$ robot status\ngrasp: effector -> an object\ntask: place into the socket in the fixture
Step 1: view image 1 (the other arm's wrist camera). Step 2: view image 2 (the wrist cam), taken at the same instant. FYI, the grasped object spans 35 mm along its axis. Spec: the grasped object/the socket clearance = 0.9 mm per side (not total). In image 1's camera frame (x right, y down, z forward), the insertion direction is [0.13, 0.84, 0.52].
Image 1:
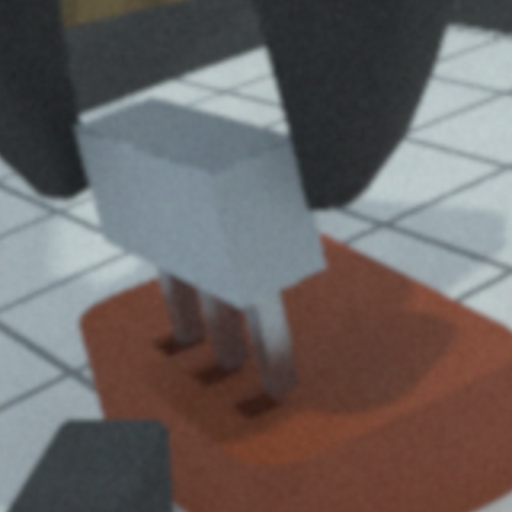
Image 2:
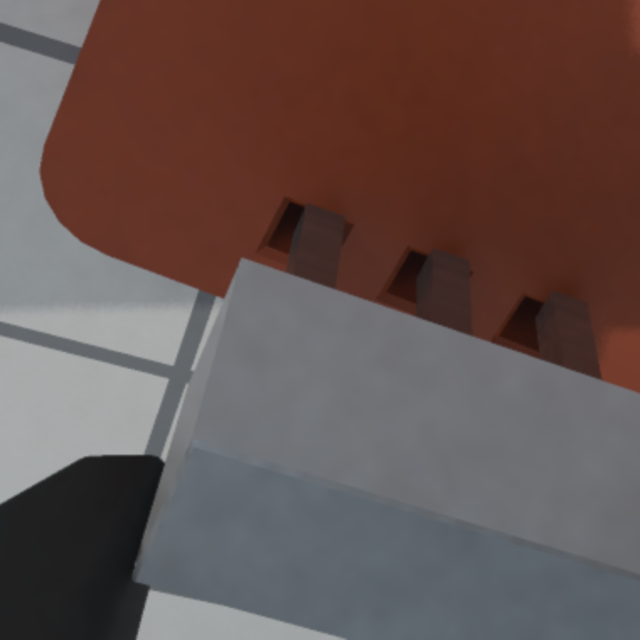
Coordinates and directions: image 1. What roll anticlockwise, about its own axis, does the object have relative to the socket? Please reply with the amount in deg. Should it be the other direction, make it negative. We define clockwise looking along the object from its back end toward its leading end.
4

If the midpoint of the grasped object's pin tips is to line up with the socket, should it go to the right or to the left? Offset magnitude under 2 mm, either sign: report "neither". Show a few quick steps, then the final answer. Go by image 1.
Leading end at (233, 360), socket at (215, 369)
Gap along the axis ≈ 0.5 mm
Pushed straight in, it lands at (234, 363)
Its miss has a component of 19.7 px to the right
Scale that way ≈ 7.13 px/mm
Offset = 19.7 / 7.13 = 2.8 mm
Answer: left

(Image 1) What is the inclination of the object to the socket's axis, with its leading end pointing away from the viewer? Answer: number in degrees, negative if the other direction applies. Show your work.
Leading end at (233, 360)
30 mm back along its center line: (185, 162)
If it were straight, that would be at (193, 161)
The difference has a component of 0.9 px away from the viewer
At about 2.51 px/mm, that's 0.9 / 2.51 = 0.4 mm
Its back end leans asin(0.4 / 30) = 1° that way, so its leading end points toward the viewer
Answer: -1

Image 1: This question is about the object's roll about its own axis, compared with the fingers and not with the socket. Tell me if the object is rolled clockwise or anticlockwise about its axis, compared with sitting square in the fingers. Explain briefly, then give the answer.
Across its leading end, its midline runs from (223, 365) to (244, 355)
Square in the fingers, that would run from (226, 366) to (240, 354)
So it's rolled about 24° clockwise
Answer: clockwise

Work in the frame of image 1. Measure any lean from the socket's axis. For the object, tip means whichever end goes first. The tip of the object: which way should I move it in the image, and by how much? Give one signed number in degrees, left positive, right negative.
2°

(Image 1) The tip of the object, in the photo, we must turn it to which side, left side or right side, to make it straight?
left
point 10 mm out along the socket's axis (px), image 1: (202, 306)
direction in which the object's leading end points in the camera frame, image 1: [0.17, 0.84, 0.51]
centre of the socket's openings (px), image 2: (424, 286)
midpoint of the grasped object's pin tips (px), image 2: (443, 268)
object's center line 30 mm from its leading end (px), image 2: (444, 538)
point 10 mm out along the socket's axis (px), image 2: (426, 357)
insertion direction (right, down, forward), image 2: [-0.04, -0.47, 0.88]
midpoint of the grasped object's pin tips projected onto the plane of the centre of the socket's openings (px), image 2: (442, 265)

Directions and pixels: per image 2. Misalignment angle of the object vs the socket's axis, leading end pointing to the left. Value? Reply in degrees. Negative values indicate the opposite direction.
-2

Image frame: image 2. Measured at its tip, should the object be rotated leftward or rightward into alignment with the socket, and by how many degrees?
Leftward, 2°
